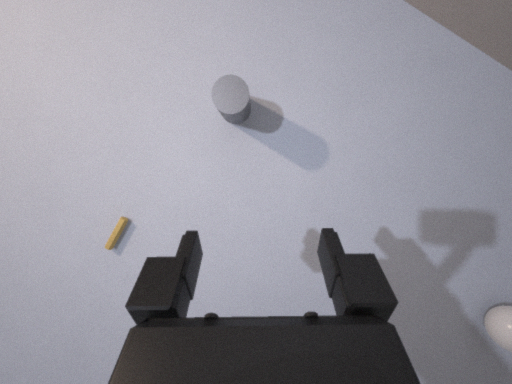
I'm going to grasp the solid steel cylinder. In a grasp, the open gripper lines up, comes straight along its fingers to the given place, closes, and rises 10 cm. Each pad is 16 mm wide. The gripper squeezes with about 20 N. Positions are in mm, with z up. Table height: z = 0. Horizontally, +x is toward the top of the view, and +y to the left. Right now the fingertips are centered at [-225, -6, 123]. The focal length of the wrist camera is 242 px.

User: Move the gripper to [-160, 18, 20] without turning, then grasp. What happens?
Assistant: The fingers miss it, and close on air.

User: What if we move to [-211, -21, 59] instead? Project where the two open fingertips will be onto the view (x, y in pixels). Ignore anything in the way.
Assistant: [238, 200] and [318, 198]

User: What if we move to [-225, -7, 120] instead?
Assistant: [203, 241] and [319, 239]

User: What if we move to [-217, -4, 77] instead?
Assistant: [213, 211] and [301, 210]

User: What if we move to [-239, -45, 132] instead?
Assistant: [275, 275] and [402, 273]

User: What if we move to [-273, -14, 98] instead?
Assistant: [223, 301] and [319, 300]

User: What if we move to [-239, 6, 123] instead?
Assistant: [178, 268] and [295, 266]

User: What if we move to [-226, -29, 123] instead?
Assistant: [243, 244] and [362, 242]
